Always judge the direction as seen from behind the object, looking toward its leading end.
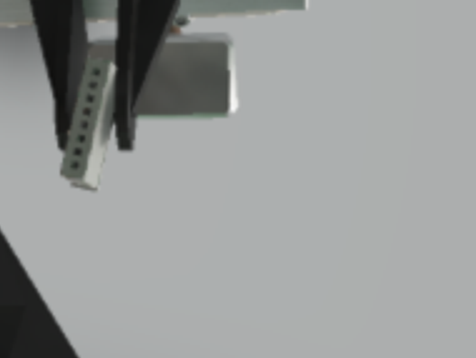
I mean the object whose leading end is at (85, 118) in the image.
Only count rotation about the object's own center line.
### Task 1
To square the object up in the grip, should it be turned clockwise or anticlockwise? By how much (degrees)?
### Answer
13° clockwise
